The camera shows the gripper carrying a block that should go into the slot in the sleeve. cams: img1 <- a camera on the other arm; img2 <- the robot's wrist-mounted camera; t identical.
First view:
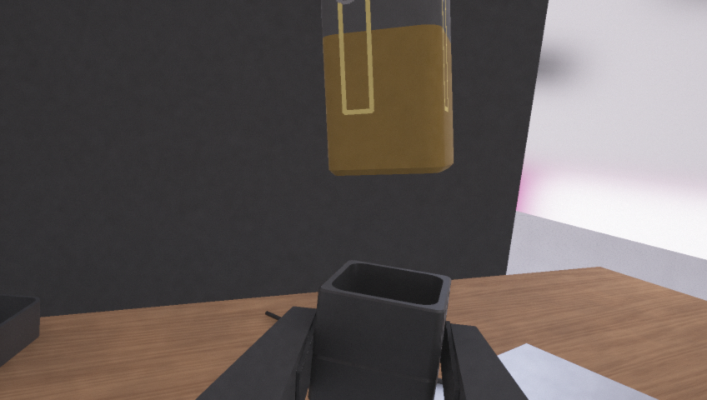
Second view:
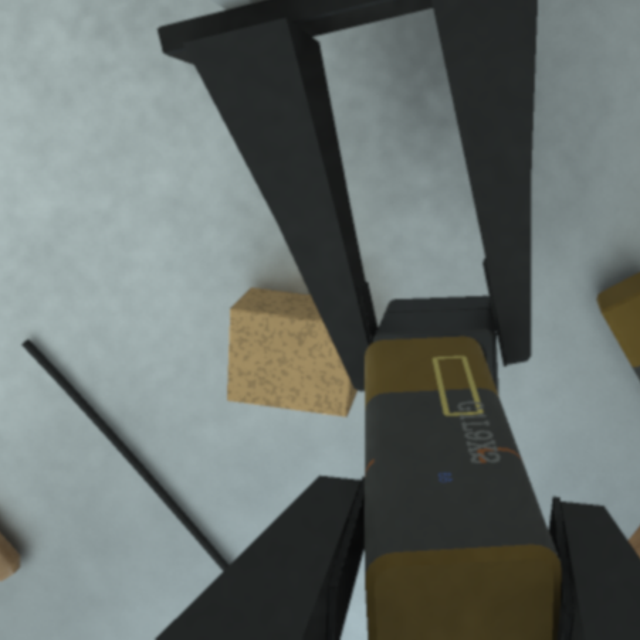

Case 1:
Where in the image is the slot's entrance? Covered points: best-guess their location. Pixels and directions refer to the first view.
x=390, y=281
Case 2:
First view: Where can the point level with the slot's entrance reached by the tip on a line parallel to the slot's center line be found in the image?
x=379, y=296
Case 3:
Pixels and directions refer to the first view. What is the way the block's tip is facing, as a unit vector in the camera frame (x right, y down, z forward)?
[0.04, 0.99, 0.10]
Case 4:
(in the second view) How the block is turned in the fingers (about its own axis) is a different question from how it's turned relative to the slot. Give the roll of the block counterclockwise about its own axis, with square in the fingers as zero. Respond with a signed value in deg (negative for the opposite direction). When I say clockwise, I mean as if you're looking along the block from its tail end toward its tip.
+5
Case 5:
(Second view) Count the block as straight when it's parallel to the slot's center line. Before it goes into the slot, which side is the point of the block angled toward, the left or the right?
It's angled toward the left.
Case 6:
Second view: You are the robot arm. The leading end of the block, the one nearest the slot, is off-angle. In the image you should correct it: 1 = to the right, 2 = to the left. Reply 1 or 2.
1
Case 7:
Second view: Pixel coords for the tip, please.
x=424, y=390
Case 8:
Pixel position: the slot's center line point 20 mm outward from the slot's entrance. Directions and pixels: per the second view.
x=428, y=431
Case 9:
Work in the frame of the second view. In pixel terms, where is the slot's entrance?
x=436, y=387
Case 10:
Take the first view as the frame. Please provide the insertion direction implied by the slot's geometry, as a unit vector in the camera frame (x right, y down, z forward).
[-0.11, 0.98, 0.14]
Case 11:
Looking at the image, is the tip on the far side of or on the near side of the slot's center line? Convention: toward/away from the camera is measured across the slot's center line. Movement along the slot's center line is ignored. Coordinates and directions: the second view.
near side
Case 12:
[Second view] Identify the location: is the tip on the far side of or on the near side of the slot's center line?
near side
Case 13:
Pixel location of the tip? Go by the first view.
x=394, y=171
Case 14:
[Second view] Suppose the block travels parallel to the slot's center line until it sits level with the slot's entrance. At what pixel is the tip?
x=434, y=342
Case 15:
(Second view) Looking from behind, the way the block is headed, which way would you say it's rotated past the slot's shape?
Clockwise.
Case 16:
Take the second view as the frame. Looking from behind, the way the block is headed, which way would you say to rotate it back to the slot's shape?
Counterclockwise.
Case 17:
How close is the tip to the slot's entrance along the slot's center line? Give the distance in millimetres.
24 mm
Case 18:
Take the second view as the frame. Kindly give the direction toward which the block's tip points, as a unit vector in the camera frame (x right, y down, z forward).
[-0.06, -0.30, 0.95]
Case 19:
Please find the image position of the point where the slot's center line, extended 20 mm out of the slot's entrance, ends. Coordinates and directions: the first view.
x=401, y=188
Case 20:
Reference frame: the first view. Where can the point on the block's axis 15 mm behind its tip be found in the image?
x=391, y=89
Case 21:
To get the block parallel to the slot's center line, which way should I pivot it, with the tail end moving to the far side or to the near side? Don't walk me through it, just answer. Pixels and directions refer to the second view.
far side
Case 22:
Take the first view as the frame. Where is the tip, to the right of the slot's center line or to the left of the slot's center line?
left
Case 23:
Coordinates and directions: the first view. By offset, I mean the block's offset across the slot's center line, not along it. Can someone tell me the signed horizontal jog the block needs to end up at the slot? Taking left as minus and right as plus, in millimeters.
+2 mm
